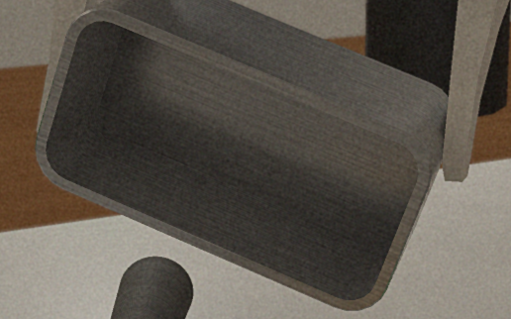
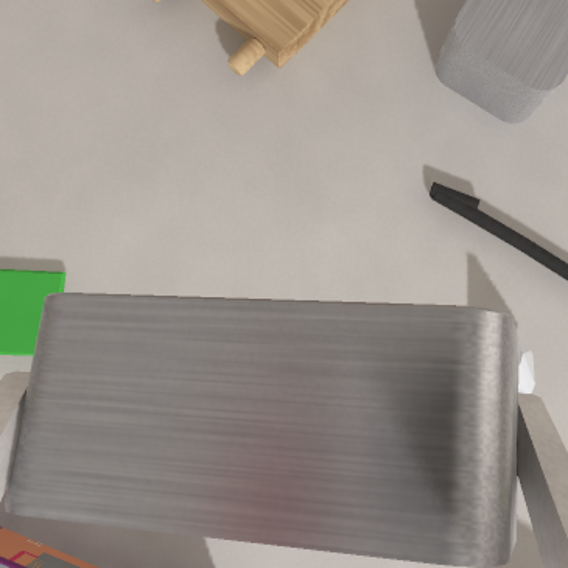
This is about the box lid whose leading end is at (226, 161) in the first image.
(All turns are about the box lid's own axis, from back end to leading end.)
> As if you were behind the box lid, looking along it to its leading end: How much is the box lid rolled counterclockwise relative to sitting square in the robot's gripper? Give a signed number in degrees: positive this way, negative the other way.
+20
